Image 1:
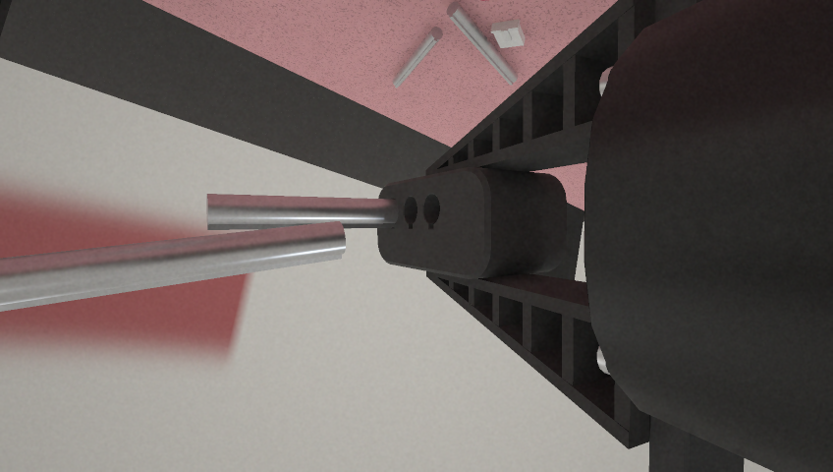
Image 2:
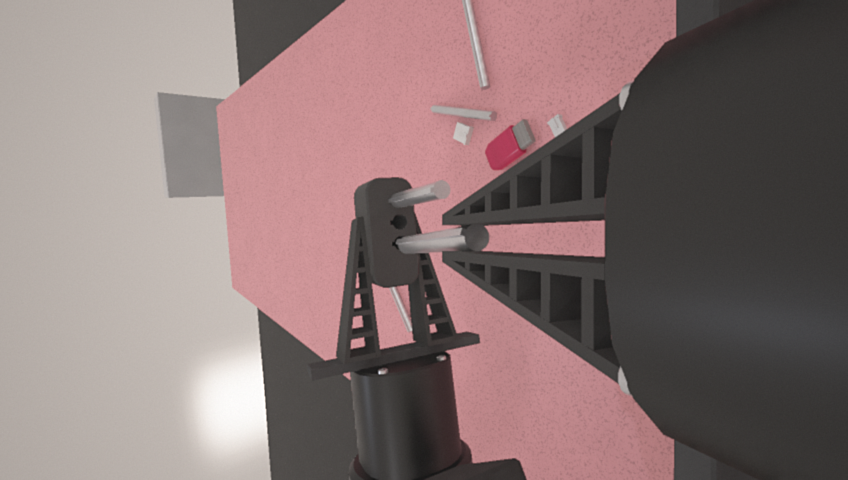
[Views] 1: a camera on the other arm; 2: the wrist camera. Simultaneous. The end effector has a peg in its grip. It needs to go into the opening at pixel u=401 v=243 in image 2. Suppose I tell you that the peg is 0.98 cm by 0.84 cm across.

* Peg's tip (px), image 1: [340, 237]
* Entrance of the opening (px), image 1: [431, 208]
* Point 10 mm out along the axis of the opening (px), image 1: [400, 208]
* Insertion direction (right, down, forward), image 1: [0.86, -0.02, 0.51]
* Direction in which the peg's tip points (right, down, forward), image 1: [0.88, -0.12, 0.45]
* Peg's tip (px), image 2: [406, 245]
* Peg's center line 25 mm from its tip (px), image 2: [421, 243]
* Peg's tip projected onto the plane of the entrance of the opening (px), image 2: [389, 244]
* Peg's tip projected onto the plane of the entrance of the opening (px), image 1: [430, 235]
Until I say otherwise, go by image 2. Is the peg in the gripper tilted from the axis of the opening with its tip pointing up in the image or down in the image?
Down
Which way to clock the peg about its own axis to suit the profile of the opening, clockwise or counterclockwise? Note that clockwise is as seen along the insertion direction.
Counterclockwise
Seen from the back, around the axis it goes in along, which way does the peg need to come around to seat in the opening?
Counterclockwise
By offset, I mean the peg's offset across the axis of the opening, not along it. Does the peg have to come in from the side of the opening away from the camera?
No
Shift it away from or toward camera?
Away
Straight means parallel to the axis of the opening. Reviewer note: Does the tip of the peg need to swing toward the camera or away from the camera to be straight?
The tip needs to swing 6.4° toward the camera.
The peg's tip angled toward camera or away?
away
